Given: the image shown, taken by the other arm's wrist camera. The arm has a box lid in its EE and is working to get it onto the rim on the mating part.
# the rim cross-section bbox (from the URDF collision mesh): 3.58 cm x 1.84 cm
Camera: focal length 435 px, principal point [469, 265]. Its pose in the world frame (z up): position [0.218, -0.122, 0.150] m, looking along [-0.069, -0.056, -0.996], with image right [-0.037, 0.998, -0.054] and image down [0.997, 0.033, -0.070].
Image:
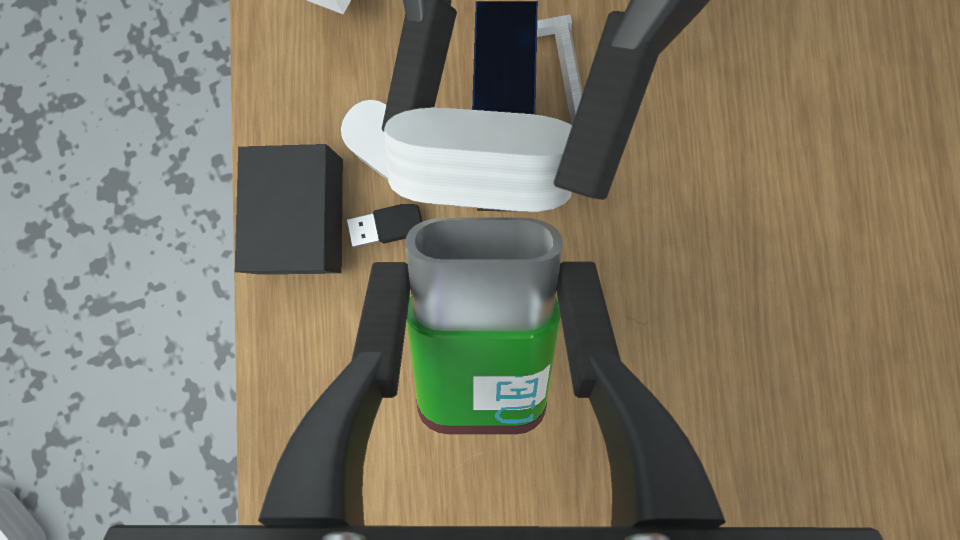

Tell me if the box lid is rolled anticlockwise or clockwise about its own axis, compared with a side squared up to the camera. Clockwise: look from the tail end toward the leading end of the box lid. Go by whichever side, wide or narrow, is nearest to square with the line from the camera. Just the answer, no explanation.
clockwise

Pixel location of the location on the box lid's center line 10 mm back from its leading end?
[482, 139]

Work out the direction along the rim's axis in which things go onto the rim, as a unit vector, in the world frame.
[0.75, 0.00, -0.66]

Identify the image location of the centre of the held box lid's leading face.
[480, 182]

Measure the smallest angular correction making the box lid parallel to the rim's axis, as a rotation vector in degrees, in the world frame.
[2, 0, 2]

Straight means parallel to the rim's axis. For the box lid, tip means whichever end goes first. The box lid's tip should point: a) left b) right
b

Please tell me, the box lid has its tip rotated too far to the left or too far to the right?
Too far to the left.

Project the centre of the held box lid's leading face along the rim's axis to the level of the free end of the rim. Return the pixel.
[479, 221]

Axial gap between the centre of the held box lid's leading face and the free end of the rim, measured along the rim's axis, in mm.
10.4 mm

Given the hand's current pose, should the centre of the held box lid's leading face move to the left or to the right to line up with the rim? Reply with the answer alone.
right

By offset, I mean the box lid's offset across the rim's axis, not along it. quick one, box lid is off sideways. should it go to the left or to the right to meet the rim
to the right

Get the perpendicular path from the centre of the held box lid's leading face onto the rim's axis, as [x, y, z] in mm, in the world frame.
[5.0, 1.3, 5.6]

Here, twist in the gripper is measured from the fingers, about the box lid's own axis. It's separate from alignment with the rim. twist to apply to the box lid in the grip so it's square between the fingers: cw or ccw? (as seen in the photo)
cw

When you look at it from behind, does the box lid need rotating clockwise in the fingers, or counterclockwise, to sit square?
clockwise

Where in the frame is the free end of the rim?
[483, 238]

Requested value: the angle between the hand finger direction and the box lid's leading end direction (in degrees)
25

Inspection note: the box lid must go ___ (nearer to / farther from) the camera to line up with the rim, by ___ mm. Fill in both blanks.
Nearer to, 7.5 mm

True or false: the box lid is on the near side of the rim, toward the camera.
False

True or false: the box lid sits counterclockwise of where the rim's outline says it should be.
False.

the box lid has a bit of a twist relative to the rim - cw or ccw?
cw
